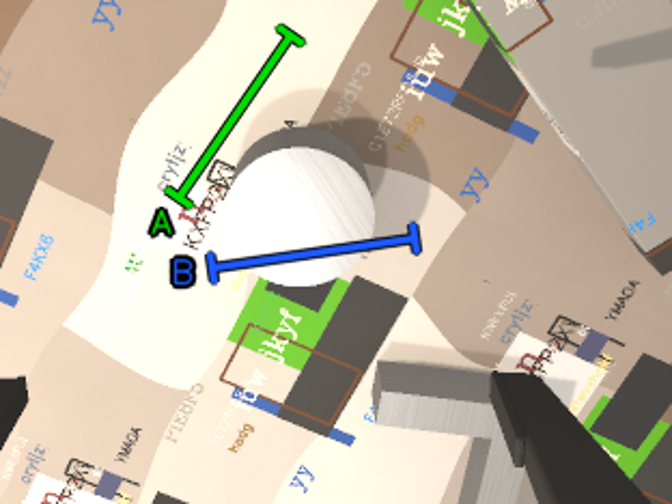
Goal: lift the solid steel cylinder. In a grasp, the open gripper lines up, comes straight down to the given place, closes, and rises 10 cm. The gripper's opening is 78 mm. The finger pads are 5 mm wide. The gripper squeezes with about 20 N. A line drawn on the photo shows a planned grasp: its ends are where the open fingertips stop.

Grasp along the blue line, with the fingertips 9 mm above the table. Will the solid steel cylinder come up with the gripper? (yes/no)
no
